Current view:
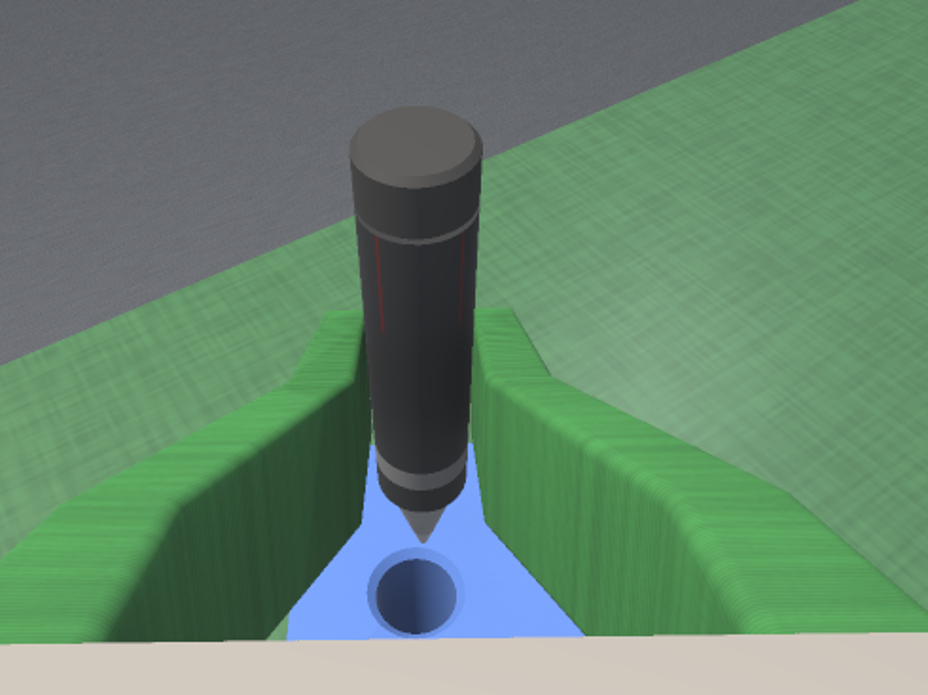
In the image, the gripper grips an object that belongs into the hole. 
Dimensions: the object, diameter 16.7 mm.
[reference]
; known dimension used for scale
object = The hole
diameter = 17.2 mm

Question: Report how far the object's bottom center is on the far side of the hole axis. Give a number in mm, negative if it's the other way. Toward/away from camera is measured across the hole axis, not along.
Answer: +7.0
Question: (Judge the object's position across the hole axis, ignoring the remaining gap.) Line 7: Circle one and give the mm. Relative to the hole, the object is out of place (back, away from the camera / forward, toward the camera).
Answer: Back, away from the camera, 7.0 mm
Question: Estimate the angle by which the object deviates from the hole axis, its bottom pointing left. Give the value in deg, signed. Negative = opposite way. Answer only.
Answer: +0.3
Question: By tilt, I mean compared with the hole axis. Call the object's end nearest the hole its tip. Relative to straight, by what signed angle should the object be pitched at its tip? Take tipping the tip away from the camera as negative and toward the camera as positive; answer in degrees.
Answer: +1.5°
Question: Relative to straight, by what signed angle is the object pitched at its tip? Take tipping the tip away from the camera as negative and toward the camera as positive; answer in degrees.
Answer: -1.5°
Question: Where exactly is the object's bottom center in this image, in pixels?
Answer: [423, 539]
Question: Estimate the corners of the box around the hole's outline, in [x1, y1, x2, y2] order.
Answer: [375, 555, 456, 630]
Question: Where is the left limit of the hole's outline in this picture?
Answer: [375, 592]
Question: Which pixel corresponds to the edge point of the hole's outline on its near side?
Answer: [417, 630]
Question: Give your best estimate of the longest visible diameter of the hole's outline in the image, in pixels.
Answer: 81 px
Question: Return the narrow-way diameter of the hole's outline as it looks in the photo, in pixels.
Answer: 75 px
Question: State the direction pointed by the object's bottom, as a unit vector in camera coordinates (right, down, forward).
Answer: [0.02, 0.67, 0.74]
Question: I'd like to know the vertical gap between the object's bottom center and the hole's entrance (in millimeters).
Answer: 9.0 mm
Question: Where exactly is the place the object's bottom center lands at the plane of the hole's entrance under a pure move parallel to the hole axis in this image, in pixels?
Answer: [423, 561]
